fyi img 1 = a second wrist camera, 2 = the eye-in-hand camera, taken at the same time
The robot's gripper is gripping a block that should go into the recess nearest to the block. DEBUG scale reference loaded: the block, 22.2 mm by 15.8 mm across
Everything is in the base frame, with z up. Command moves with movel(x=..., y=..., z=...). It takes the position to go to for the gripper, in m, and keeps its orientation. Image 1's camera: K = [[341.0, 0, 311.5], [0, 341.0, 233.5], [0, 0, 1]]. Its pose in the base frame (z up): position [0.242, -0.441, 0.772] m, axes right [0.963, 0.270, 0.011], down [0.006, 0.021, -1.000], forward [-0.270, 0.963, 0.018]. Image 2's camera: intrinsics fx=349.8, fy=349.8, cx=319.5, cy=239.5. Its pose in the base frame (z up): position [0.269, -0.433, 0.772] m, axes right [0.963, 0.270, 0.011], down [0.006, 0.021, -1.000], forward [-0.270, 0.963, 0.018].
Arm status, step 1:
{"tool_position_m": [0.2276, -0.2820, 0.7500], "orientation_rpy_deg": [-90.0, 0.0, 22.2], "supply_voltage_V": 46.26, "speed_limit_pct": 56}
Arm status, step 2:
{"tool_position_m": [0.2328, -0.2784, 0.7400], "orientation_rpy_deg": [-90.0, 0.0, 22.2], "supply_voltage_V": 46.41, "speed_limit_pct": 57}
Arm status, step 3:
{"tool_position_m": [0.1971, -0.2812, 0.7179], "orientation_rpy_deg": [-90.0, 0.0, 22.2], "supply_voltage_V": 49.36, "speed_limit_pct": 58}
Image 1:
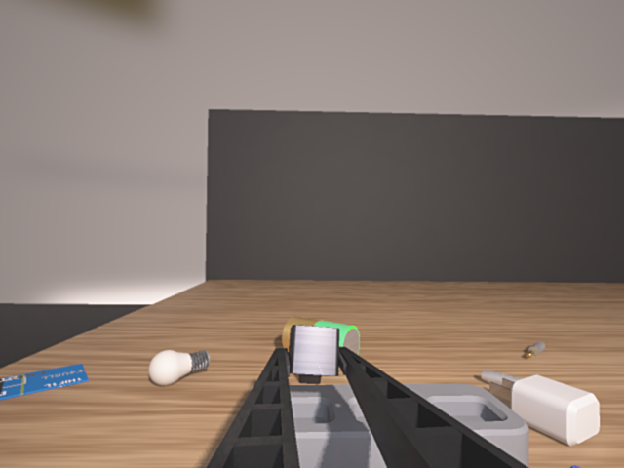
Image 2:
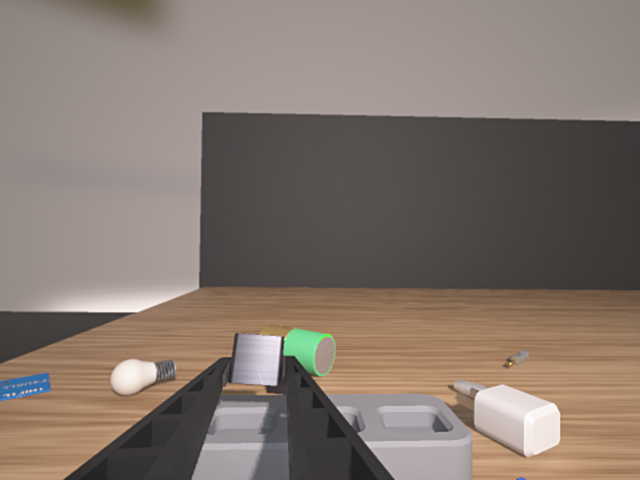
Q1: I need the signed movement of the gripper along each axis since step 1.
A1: [-0.0305, 0.0008, -0.0321]
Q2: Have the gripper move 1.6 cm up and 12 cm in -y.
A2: movel(x=0.1971, y=-0.4012, z=0.7339)
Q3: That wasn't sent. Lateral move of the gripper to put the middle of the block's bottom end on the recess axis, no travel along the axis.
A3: movel(x=0.1922, y=-0.2831, z=0.7179)
